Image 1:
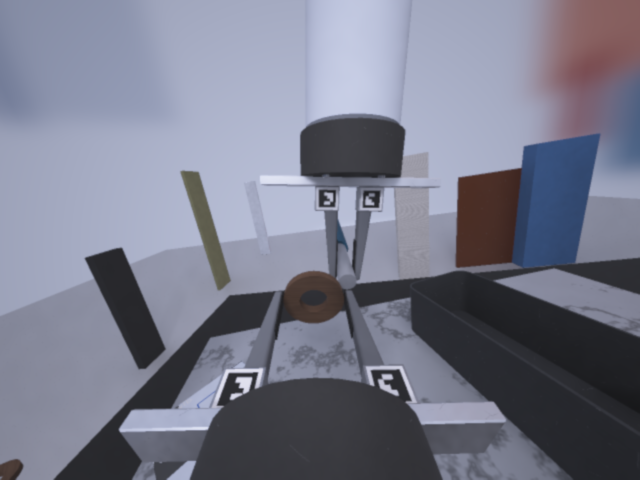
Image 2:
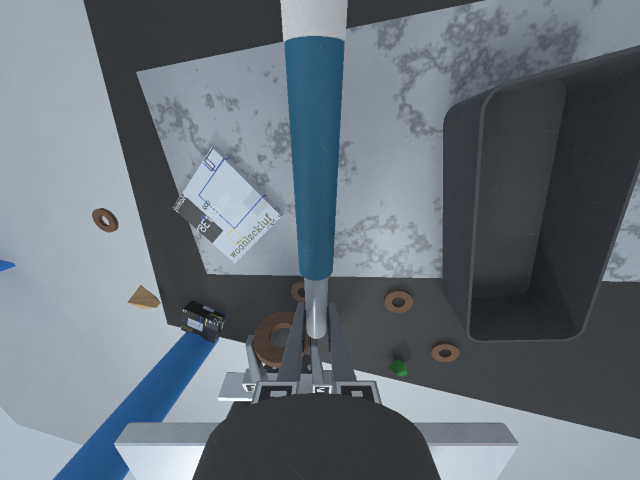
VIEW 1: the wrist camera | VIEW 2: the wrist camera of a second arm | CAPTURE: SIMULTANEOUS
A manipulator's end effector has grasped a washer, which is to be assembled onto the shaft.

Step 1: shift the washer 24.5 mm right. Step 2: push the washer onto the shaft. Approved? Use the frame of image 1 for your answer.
Yes. It's already straight, so go ahead.
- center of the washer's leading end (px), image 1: (313, 295)
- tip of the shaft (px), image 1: (347, 281)
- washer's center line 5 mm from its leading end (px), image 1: (313, 300)
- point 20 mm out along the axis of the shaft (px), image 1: (352, 300)
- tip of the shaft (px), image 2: (316, 329)
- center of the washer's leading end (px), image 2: (281, 334)
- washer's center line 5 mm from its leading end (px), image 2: (282, 338)
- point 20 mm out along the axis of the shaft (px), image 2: (316, 346)
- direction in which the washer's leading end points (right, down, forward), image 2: [-0.01, -0.82, -0.57]
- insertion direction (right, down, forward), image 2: [0.00, -0.83, -0.56]
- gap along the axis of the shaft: 10.4 mm
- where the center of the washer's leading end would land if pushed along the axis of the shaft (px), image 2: (280, 325)
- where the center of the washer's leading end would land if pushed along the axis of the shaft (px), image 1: (313, 285)
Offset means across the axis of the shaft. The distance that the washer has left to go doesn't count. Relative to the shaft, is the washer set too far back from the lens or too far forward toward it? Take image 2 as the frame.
Too far back from the lens, 7.1 mm.
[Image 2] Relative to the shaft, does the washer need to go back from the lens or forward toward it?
Forward toward the lens, 7.1 mm.
